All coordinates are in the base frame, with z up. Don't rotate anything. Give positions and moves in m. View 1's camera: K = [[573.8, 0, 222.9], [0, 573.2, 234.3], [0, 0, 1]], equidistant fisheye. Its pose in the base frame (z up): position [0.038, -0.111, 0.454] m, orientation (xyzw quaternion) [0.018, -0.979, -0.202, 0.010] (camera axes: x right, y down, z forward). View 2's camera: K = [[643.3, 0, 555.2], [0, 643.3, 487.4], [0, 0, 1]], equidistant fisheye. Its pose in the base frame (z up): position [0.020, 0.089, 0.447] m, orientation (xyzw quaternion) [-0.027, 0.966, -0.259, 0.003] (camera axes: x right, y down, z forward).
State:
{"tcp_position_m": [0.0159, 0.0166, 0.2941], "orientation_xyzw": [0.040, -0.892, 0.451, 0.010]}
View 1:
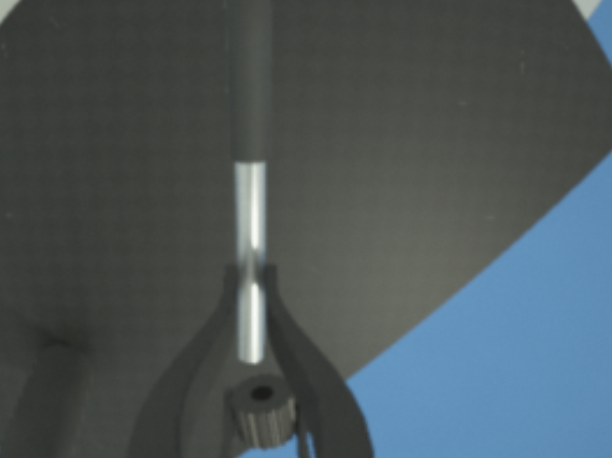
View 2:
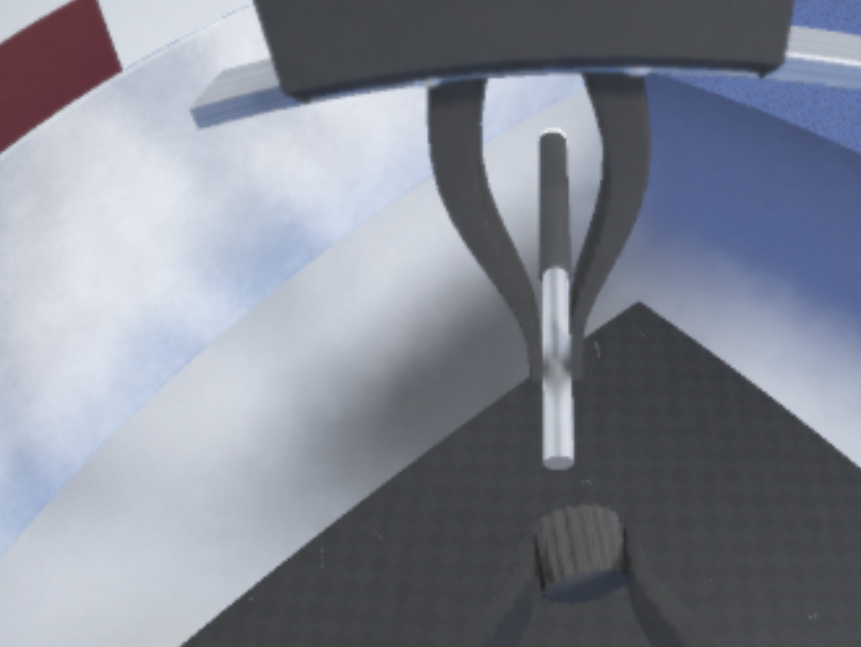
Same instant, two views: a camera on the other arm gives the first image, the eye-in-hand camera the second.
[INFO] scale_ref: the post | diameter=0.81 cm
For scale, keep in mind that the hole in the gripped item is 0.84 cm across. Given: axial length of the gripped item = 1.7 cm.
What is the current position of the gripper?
[0.0159, 0.0166, 0.2941]
